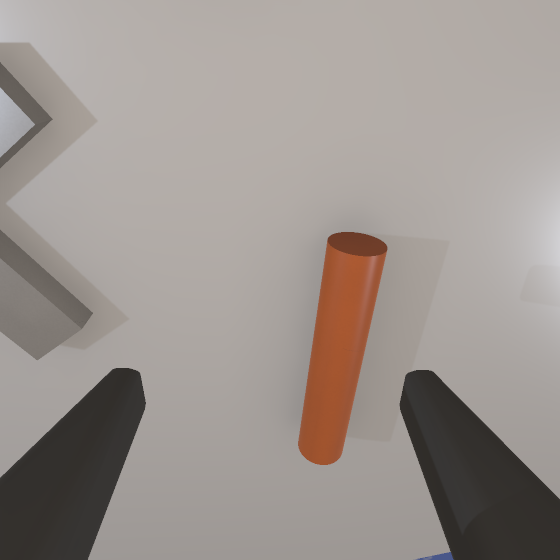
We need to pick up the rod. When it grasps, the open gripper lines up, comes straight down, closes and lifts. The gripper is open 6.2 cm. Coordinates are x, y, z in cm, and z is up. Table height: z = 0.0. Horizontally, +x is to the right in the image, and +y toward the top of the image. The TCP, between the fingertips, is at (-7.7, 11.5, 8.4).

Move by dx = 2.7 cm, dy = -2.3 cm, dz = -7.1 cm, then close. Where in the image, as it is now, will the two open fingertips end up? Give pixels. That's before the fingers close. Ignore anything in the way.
(265, 308) and (414, 309)

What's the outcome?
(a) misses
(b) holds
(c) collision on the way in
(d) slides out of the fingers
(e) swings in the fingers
b
